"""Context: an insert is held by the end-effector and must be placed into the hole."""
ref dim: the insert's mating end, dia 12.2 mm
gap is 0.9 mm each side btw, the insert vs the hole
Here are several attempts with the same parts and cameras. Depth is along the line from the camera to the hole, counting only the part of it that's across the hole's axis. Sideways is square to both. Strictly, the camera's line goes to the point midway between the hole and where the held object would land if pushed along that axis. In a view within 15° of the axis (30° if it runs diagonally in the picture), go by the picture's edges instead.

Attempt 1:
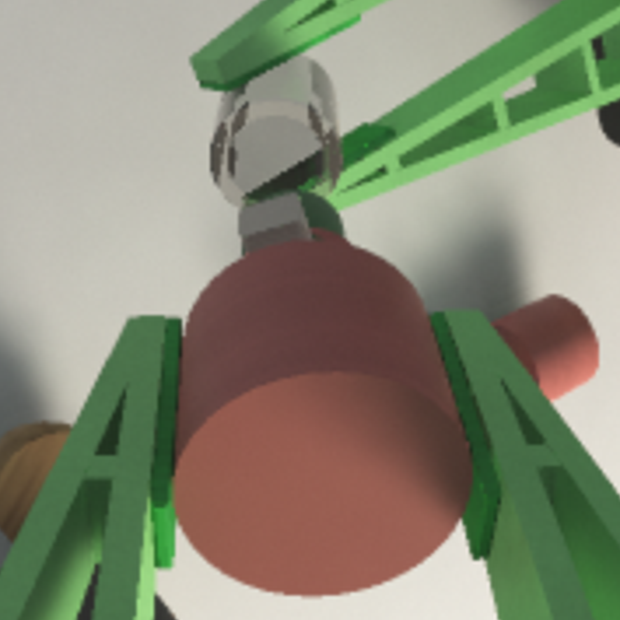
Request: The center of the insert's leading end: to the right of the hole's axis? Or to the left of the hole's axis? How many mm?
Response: Right, 2.5 mm
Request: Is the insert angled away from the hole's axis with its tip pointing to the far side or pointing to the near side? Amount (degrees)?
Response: 0°
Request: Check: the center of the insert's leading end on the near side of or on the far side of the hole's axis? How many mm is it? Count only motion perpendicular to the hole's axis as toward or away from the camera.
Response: Near side, 1.2 mm
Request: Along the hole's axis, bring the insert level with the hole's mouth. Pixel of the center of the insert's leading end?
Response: (293, 153)

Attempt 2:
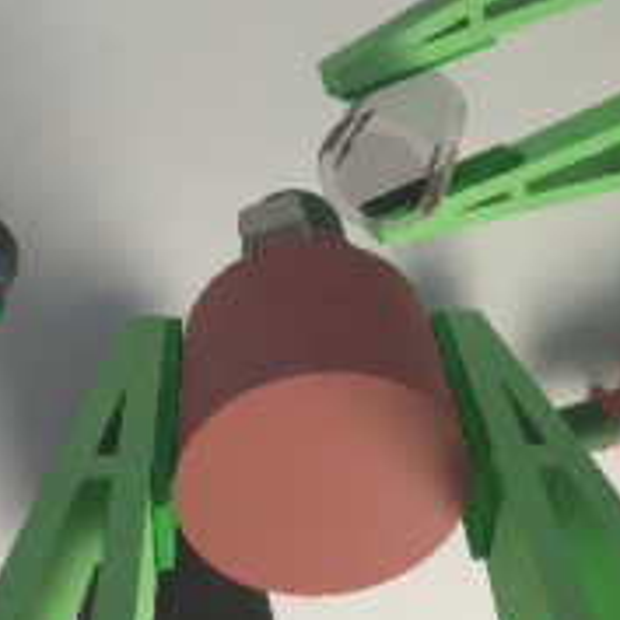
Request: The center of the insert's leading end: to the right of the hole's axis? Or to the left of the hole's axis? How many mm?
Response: Left, 6.1 mm
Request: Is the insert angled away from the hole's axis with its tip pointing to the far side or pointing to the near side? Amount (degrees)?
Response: Far side, 10°
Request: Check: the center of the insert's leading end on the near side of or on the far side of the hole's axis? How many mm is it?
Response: Near side, 2.5 mm
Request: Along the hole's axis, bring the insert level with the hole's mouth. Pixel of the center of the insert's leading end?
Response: (351, 141)

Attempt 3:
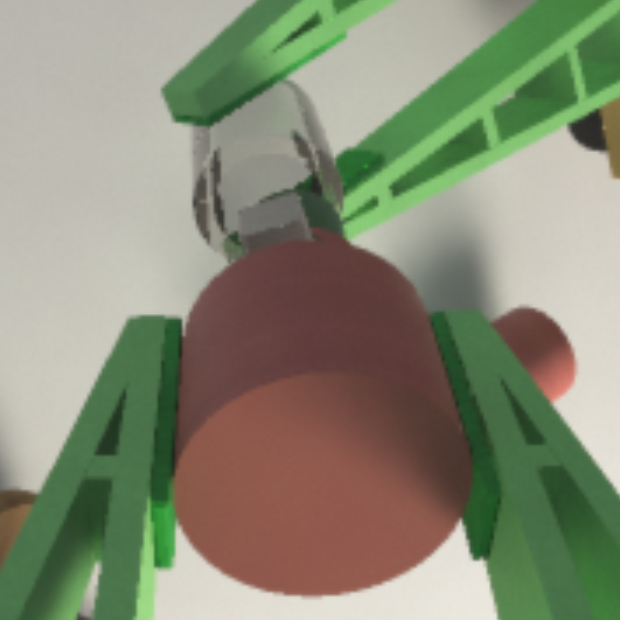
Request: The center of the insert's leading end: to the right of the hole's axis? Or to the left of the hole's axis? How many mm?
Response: Right, 2.1 mm
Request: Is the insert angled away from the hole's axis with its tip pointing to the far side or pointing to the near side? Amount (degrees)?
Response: Far side, 1°
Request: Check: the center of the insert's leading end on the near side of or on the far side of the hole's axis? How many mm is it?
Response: Far side, 1.2 mm
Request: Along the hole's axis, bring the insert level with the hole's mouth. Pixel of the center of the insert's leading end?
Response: (287, 209)

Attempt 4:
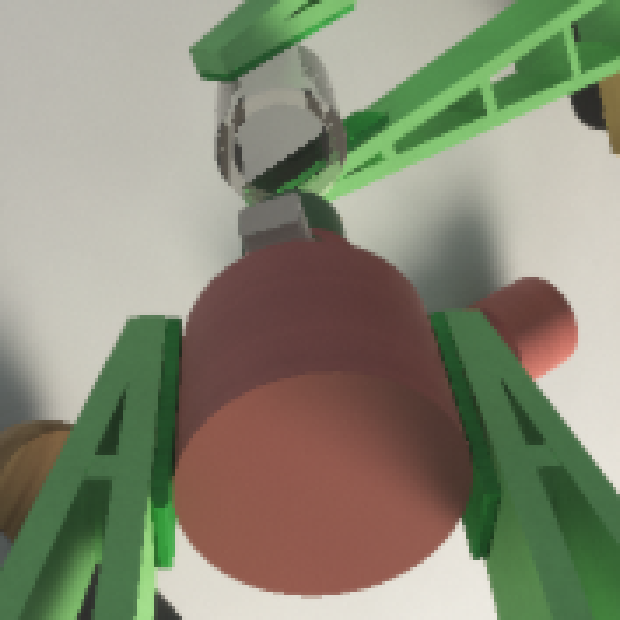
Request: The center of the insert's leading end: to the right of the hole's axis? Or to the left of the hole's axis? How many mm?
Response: 0.0 mm
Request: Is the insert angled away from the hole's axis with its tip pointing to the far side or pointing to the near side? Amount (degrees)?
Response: 0°
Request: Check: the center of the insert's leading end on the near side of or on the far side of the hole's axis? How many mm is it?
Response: 0.0 mm
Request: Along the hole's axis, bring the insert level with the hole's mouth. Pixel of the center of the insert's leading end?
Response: (281, 149)

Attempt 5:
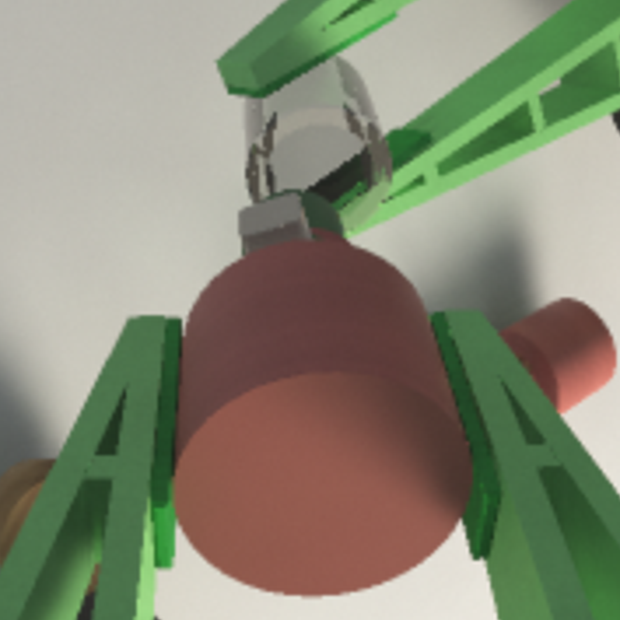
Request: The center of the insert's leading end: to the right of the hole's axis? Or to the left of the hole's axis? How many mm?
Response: Left, 4.4 mm
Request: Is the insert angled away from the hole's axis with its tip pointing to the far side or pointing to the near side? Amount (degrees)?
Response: 0°
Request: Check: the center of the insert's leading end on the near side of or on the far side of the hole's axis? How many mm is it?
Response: Far side, 2.2 mm
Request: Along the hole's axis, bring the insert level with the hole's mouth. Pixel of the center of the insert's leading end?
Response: (288, 194)
